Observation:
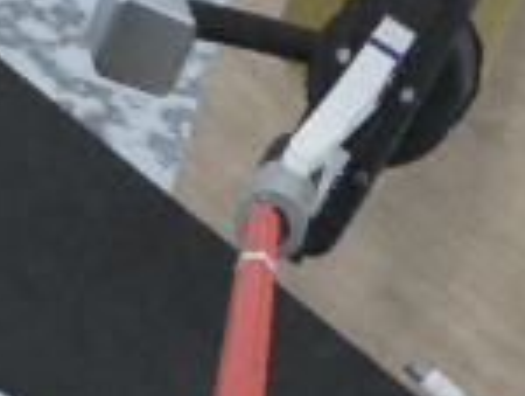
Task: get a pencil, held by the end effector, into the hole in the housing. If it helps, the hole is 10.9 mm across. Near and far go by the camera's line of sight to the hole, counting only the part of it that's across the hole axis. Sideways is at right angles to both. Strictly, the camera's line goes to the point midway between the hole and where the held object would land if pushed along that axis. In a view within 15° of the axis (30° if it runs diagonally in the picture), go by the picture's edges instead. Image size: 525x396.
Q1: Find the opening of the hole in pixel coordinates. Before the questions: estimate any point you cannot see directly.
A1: (269, 226)
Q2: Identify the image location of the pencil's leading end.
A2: (264, 200)
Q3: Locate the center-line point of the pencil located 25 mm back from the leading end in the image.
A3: (259, 239)
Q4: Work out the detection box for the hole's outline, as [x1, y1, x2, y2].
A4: [248, 205, 290, 246]
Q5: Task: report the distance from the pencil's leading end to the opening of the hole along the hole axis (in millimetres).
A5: 9.6
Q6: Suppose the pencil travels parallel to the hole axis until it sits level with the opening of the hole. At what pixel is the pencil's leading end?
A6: (270, 187)
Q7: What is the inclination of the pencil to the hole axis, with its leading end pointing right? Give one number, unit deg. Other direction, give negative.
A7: -5
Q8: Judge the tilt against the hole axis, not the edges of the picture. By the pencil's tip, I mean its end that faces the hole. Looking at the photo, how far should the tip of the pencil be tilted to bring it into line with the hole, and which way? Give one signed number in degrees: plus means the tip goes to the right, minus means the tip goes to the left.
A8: 5°
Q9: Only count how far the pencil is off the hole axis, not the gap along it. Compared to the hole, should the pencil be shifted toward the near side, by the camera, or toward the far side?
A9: Toward the far side, 9.4 mm.
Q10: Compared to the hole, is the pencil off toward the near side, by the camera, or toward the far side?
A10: Toward the near side, 9.4 mm.
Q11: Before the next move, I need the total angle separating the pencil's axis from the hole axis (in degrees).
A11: 6
